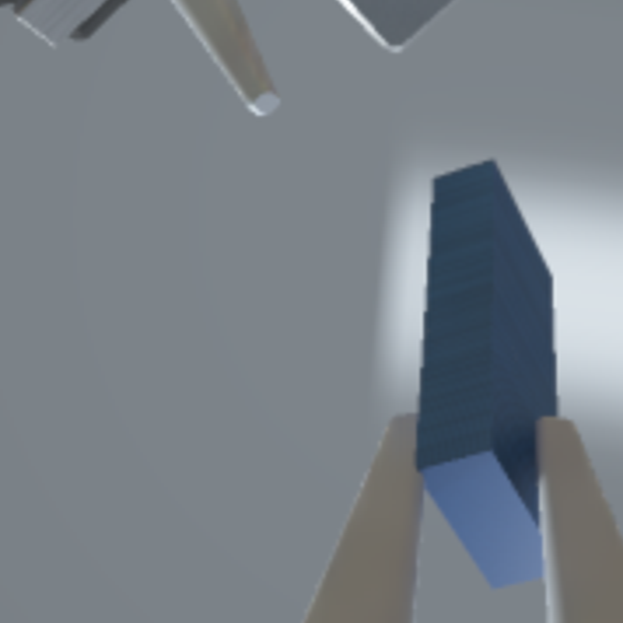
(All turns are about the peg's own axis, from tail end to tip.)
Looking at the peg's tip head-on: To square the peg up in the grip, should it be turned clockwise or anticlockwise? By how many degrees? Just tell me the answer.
24 deg anticlockwise
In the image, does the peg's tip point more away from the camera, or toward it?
Away
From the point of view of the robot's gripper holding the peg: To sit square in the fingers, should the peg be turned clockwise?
Yes
